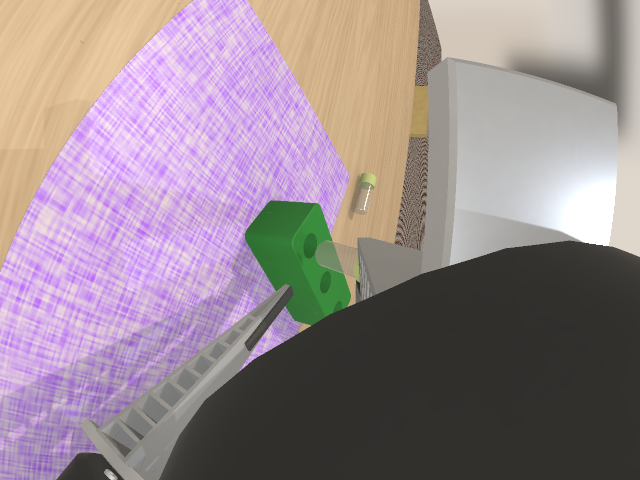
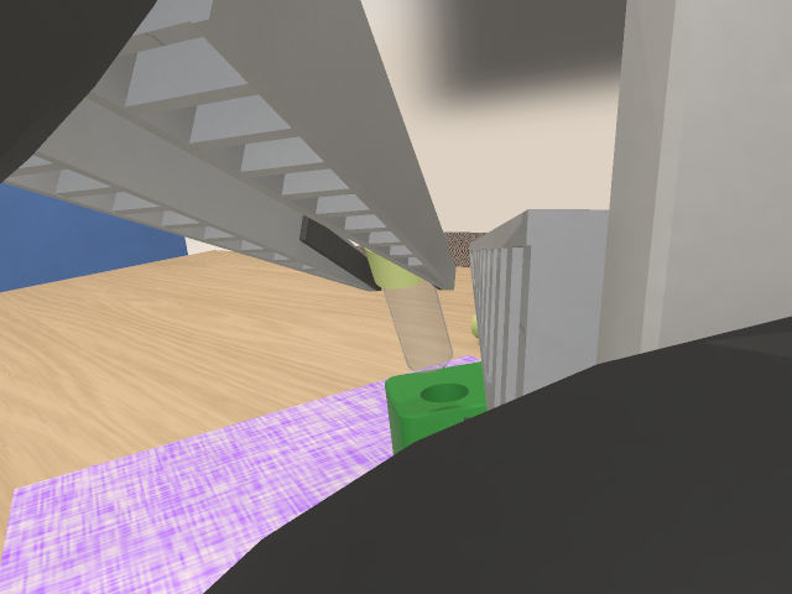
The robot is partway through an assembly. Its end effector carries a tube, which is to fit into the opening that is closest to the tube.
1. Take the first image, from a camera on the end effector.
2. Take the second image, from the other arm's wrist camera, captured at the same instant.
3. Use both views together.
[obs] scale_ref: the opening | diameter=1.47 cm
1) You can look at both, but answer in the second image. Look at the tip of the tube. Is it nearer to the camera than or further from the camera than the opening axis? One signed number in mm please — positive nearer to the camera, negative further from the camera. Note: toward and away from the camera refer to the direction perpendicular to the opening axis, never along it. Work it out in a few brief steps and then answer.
The second image: tip at (430, 359), opening at (444, 392)
The first image: tip at (324, 252), opening at (310, 245)
Let g be the gap along the axis, d the offset away from the second image's camera, and s the offset to the right in the second image
s ≈ -3.2 mm
In the second image it looks 9.7 mm out along the axis: 0.93 g + 0.38 d = 9.7
In the first image it looks 2.6 mm across the axis (down is positive): -0.62 d + 0.78 s = 2.6
Solving: g = 13.8 mm, d = -8.2 mm
Answer: +8.2
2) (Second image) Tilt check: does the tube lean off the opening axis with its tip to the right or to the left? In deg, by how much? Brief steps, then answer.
Tip at (430, 359)
20 mm back along its center line: (413, 301)
If it were straight, that would be at (423, 290)
The difference has a component of 10.2 px to the left
At about 3.71 px/mm, that's 10.2 / 3.71 = 2.7 mm
Its back end leans asin(2.7 / 20) = 8° that way, so its tip points to the right
Answer: right, 8°
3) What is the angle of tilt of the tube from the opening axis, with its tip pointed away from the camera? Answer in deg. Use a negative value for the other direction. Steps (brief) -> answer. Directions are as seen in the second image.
If it were straight, the tube would be seen about 71° from end-on
It's seen about 52° from end-on
Its back end leans 71 - 52 = 19° nearer to the camera, so its tip points further from the camera
Answer: +19
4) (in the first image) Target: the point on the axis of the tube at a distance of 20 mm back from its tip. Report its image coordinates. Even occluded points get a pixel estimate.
(351, 261)
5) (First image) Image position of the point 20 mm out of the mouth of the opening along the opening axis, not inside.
(342, 250)
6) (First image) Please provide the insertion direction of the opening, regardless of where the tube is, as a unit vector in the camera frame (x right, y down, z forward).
[-0.87, -0.12, 0.48]
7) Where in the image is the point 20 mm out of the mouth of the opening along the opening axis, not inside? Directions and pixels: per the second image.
(438, 328)
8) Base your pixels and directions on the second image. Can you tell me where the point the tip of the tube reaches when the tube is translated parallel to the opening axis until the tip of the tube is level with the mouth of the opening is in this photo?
(434, 404)
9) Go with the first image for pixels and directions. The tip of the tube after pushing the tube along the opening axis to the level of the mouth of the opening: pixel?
(302, 249)
